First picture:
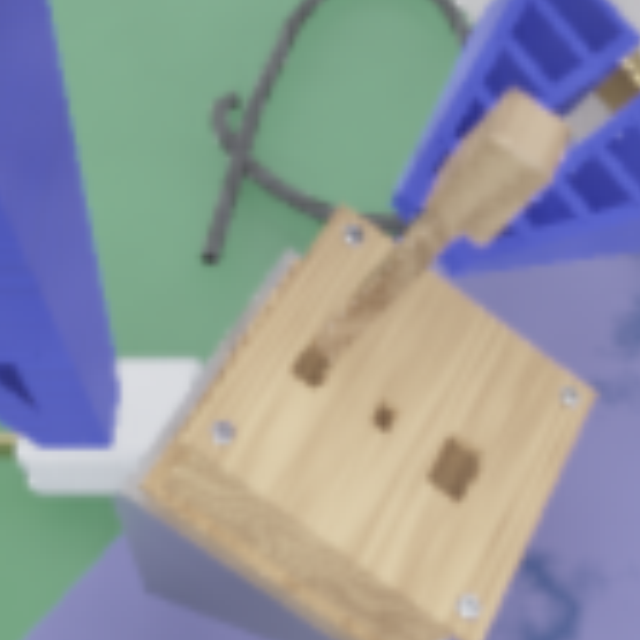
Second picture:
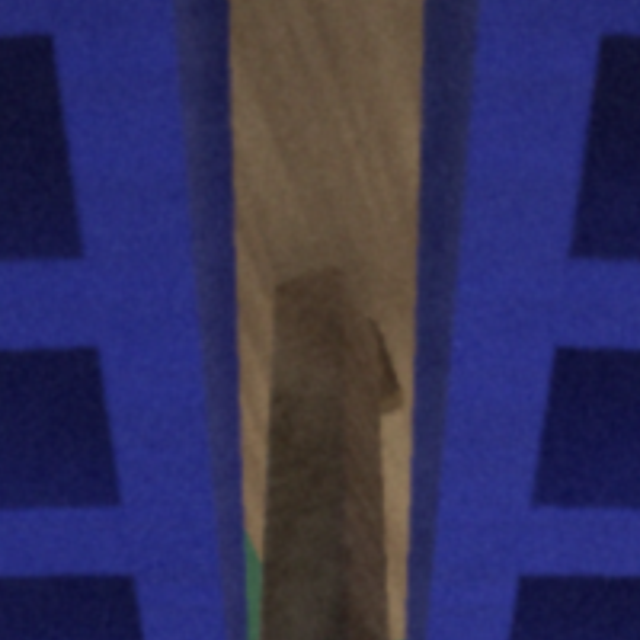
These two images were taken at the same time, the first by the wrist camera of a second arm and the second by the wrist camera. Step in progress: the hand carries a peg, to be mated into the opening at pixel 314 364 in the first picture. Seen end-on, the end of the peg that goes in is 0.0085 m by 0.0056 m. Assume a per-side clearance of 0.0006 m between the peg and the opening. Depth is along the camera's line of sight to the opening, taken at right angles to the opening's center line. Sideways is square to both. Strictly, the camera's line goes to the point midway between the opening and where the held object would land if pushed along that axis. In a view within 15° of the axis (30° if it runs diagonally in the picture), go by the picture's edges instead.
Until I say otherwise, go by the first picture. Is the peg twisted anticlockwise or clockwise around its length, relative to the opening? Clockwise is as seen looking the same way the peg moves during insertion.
Anticlockwise

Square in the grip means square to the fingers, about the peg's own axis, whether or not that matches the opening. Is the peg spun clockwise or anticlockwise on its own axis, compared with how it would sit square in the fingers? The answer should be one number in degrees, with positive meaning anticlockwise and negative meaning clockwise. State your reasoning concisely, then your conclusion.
Across its leading end, its midline runs from (320, 329) to (344, 345)
Square in the fingers, that would run from (323, 326) to (341, 348)
So it's rolled about 21° anticlockwise
Final answer: 21

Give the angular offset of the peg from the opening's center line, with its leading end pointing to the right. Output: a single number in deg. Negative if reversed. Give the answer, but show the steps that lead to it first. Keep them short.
Leading end at (332, 337)
50 mm back along its center line: (451, 216)
If it were straight, that would be at (451, 216)
The difference has a component of 0.0 px to the right
At about 5.91 px/mm, that's 0.0 / 5.91 = 0.0 mm
Its back end leans asin(0.0 / 50) = 0° that way
Final answer: 0

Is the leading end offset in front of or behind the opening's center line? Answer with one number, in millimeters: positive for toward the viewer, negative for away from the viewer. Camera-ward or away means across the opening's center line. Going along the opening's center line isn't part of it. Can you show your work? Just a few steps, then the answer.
The first picture: leading end at (332, 337), opening at (314, 364)
The second picture: leading end at (326, 319), opening at (349, 372)
Let g be the gap along the axis, d the offset away from the first picture's camera, and s the offset to the right in the first picture
s ≈ -1.1 mm
In the first picture it looks 6.2 mm out along the axis: 0.55 g + 0.83 d = 6.2
In the second picture it looks -4.1 mm out along the axis: 0.57 g - 0.82 d - 0.08 s = -4.1
Solving: g = 1.7 mm, d = 6.3 mm
Final answer: -6.3
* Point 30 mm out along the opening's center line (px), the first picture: (379, 297)
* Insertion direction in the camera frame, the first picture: [-0.45, 0.42, 0.79]
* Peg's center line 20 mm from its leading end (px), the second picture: (326, 485)
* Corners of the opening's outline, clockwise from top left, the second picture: (289, 334), (374, 313), (407, 410), (326, 429)
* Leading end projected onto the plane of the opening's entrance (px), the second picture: (326, 306)
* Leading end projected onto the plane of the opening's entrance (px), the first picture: (329, 341)
